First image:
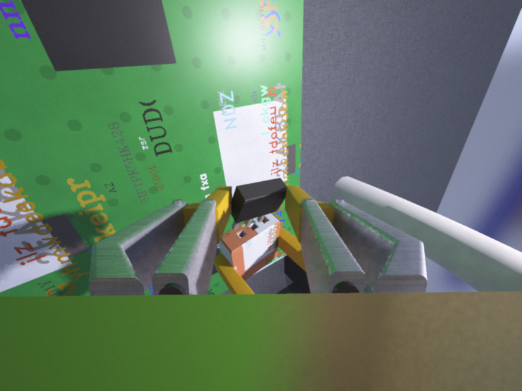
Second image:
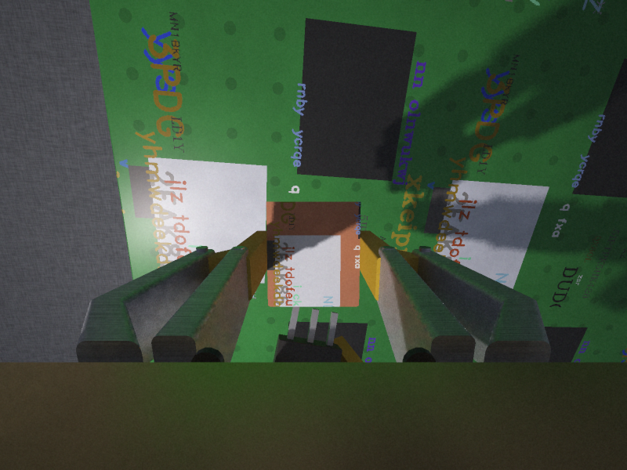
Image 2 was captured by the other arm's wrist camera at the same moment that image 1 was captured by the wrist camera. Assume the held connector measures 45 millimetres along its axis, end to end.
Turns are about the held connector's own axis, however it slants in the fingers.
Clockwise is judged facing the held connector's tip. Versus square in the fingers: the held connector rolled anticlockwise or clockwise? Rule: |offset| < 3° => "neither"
Clockwise

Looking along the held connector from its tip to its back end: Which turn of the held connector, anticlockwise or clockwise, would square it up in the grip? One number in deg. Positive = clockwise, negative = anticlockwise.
-29
